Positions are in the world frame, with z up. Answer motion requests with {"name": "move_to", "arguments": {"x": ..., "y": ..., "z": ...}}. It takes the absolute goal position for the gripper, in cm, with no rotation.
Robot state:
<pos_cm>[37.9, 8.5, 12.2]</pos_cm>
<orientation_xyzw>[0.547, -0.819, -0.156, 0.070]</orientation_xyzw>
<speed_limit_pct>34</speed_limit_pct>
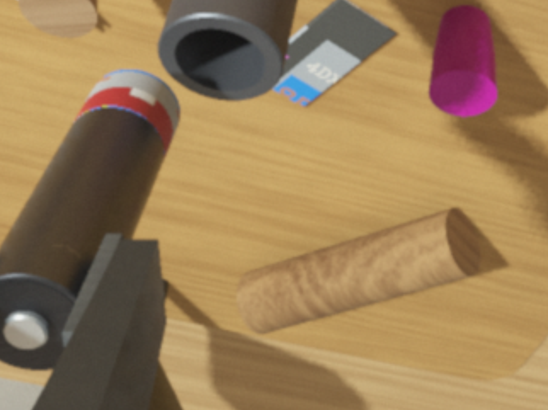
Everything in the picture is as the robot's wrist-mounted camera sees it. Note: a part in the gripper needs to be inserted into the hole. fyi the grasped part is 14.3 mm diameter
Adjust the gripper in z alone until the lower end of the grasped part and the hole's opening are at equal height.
{"name": "move_to", "arguments": {"x": 37.9, "y": 8.5, "z": 11.3}}
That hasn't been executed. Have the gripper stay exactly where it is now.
{"name": "move_to", "arguments": {"x": 37.9, "y": 8.5, "z": 12.2}}
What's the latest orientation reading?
[0.547, -0.819, -0.156, 0.070]
